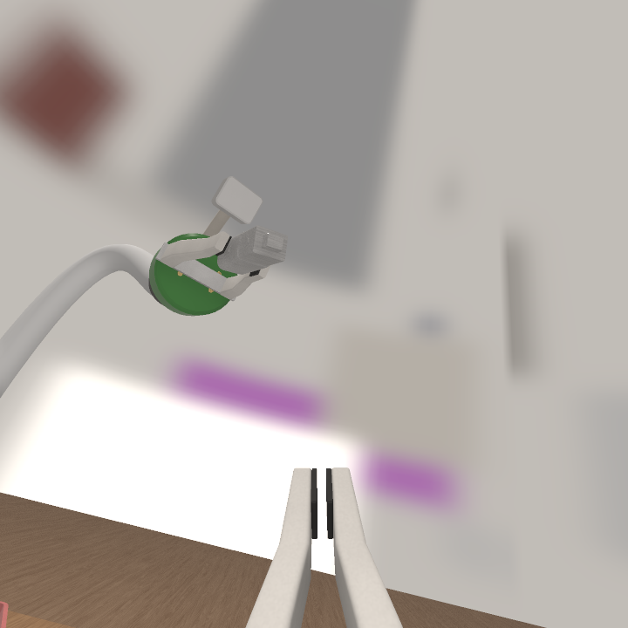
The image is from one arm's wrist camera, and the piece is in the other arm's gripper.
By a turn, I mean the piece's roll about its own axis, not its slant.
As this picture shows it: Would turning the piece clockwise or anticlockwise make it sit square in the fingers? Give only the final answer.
clockwise
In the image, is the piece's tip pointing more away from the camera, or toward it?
toward
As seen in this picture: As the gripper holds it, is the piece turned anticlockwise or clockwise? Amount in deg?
anticlockwise, 17.2°
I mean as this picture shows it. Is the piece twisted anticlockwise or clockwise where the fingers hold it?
anticlockwise
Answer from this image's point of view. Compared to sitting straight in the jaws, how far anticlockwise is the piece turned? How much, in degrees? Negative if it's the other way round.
+17.2
